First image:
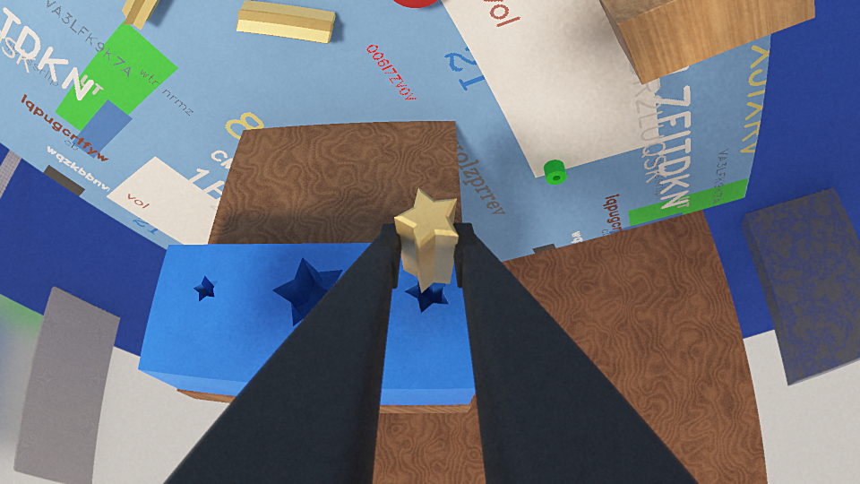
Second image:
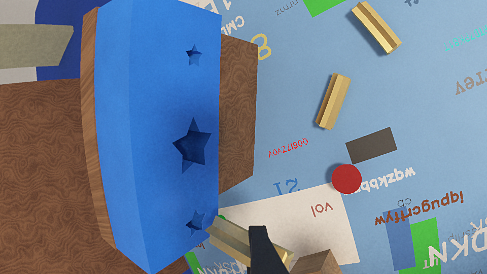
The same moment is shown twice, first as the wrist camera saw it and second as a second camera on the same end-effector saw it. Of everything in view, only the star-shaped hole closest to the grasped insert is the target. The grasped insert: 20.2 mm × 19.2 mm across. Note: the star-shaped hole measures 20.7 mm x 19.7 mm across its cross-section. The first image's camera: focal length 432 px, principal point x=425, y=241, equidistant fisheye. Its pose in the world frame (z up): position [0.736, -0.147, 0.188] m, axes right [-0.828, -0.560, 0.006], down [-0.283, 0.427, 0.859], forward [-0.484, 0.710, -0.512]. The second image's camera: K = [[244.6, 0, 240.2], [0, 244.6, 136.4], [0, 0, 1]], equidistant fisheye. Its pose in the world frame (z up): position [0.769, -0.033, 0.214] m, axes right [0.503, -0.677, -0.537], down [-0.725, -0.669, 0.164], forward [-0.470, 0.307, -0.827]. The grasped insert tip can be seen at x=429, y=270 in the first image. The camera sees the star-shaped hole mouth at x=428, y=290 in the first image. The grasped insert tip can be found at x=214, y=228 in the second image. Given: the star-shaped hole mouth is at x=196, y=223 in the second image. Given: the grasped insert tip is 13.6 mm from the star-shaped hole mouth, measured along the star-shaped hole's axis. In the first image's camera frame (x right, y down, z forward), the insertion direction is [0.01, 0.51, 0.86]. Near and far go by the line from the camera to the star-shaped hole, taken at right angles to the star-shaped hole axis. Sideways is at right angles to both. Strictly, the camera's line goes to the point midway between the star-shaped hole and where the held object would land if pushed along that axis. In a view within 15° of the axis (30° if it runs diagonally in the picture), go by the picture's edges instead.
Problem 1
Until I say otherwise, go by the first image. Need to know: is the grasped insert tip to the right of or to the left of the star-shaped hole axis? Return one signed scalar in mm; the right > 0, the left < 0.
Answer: 0.1
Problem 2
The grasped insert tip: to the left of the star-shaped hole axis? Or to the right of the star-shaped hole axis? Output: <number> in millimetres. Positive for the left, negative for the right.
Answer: -0.1
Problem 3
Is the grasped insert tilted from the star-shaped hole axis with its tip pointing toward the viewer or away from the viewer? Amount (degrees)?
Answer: Away, 10.1°
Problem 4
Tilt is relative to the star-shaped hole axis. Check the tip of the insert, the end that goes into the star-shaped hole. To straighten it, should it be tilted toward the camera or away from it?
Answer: Toward the camera
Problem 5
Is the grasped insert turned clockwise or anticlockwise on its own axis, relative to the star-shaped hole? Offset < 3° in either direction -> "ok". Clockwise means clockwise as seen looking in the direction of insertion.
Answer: ok
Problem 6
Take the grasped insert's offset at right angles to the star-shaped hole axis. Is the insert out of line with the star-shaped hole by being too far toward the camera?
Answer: No
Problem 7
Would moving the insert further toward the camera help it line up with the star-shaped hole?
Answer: Yes
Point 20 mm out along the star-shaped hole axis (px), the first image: x=428, y=270
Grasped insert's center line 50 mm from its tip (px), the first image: x=429, y=223
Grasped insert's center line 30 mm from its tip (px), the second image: x=248, y=247
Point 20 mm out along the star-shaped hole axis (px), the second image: x=219, y=233
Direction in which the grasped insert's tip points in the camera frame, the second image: [-0.74, -0.17, 0.66]
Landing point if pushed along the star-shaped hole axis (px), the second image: x=199, y=221
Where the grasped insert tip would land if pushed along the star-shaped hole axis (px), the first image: x=429, y=284
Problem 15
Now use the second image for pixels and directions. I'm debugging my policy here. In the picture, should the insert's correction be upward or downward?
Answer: Downward
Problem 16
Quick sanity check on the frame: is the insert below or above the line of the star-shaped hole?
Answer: Above
